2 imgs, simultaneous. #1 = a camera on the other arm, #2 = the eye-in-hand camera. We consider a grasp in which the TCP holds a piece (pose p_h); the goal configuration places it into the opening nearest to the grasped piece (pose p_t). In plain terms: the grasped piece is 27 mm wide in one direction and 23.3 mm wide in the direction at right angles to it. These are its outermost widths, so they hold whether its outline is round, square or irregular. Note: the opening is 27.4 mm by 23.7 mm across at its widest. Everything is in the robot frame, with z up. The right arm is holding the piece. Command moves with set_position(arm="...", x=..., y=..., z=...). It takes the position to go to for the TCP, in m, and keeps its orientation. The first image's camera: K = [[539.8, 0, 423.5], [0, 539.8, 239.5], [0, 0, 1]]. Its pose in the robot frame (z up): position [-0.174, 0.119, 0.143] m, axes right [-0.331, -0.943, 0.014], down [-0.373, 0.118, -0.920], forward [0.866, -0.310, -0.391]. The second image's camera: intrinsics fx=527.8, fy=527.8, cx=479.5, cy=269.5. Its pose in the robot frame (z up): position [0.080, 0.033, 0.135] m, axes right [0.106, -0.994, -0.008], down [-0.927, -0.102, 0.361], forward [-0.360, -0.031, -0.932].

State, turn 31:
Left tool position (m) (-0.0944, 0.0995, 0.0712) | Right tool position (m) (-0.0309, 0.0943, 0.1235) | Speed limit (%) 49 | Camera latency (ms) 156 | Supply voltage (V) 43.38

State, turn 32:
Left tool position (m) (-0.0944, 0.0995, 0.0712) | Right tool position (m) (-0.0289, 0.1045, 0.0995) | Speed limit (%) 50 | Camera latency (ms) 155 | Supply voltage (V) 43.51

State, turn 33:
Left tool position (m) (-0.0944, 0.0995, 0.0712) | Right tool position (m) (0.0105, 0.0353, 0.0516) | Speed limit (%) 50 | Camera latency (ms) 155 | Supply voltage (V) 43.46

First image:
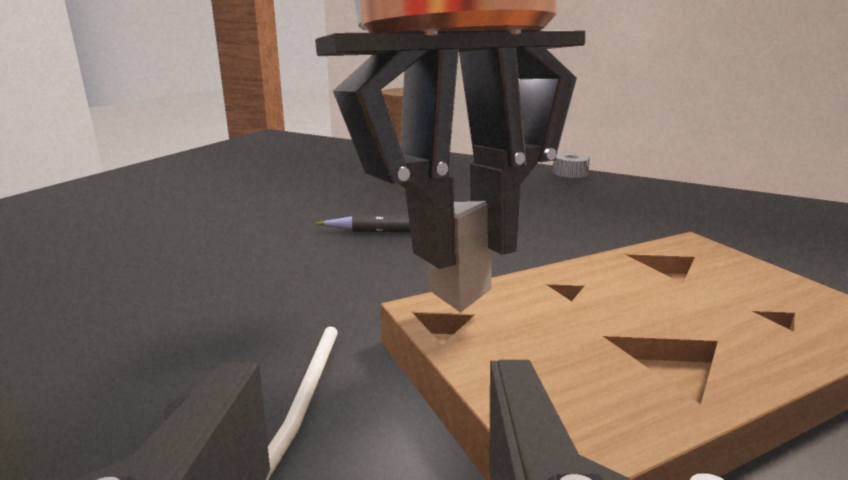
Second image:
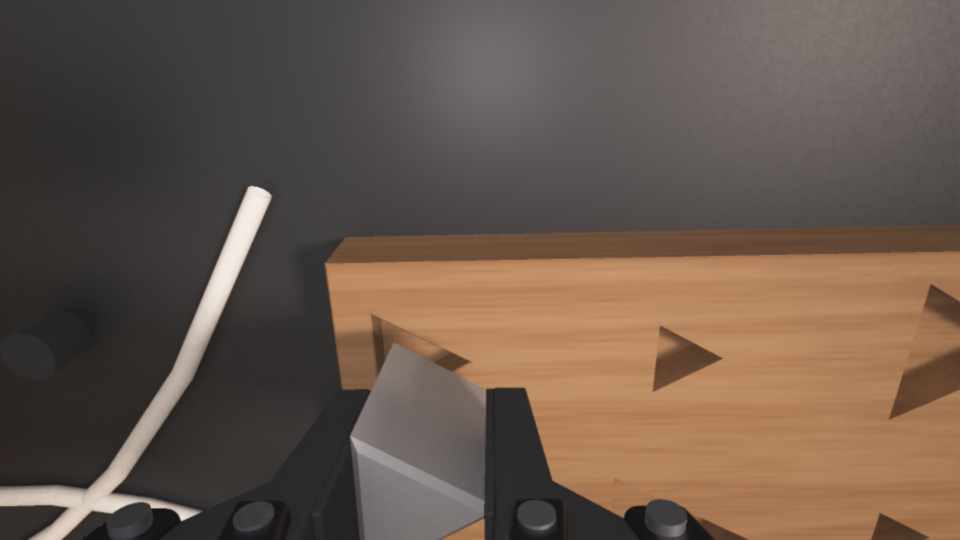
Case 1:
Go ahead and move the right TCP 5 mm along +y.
set_position(arm="right", x=0.0105, y=0.0403, z=0.0516)

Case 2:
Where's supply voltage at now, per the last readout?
43.46 V

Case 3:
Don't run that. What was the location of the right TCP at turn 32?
(-0.0289, 0.1045, 0.0995)

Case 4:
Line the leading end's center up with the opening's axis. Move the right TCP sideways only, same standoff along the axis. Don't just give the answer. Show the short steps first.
Now at (0.0105, 0.0353, 0.0516)
Move by (0.0010, 0.0071, 0.0000)
x: 0.0105 + 0.0010 = 0.0115
y: 0.0353 + 0.0071 = 0.0424
z: 0.0516 + 0.0000 = 0.0516
So: set_position(arm="right", x=0.0115, y=0.0424, z=0.0516)
